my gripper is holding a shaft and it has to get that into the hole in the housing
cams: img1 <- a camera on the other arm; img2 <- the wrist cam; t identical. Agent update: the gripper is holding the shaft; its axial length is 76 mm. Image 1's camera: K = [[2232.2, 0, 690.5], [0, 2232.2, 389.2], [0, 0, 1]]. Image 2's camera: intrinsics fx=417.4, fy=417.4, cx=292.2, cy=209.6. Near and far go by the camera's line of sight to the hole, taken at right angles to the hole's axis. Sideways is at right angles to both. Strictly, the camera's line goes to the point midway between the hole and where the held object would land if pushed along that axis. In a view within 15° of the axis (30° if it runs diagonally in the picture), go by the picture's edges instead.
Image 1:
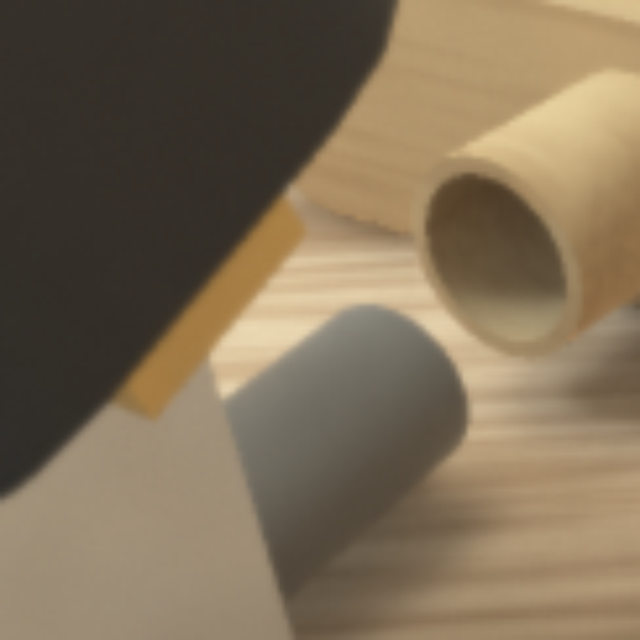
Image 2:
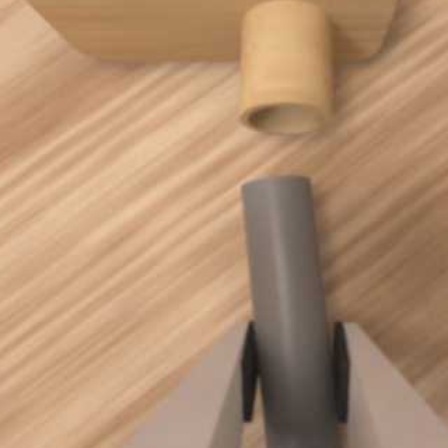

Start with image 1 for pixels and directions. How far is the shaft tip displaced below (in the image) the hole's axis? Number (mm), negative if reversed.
5.1

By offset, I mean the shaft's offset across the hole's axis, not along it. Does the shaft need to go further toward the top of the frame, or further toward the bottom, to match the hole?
Further toward the top

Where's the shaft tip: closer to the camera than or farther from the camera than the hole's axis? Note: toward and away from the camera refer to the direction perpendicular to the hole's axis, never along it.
farther

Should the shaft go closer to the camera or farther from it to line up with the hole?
Closer

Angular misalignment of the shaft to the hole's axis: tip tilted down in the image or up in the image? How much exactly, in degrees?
up, 4.7°

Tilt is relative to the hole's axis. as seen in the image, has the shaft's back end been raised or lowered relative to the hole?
it's been lowered.

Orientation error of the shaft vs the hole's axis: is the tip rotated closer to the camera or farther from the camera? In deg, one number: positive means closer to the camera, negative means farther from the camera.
-5.1

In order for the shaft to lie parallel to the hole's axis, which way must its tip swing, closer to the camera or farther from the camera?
closer
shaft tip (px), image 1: (393, 384)
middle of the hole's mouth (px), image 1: (494, 258)
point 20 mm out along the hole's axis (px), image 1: (356, 345)
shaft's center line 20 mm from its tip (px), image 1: (266, 489)
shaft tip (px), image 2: (275, 184)
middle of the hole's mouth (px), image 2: (286, 120)
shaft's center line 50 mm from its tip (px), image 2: (298, 390)
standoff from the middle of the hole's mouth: 13.4 mm
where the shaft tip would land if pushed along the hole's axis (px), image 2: (276, 132)
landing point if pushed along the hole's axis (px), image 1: (482, 326)

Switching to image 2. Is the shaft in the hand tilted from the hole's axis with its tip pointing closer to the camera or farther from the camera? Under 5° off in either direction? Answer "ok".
ok

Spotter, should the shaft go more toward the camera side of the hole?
Yes

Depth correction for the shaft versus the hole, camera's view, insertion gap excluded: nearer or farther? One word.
nearer

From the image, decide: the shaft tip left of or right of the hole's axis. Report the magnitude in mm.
left, 2.4 mm

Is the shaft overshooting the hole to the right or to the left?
left
